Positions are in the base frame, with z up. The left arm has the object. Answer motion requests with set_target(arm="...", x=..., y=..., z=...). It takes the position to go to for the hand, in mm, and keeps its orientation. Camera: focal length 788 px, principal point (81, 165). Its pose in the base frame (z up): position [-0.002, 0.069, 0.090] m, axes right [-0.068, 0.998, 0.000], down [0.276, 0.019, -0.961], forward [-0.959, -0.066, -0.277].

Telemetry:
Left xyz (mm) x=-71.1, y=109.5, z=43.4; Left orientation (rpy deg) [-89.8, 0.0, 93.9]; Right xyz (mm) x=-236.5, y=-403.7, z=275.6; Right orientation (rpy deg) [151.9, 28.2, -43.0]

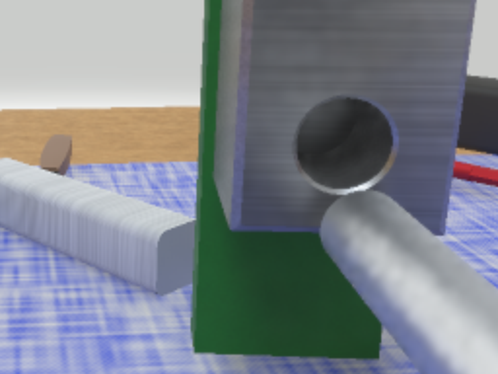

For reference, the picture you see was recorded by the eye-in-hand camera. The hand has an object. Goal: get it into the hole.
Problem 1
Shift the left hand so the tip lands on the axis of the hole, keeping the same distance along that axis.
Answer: set_target(arm="left", x=-71.1, y=107.0, z=56.0)
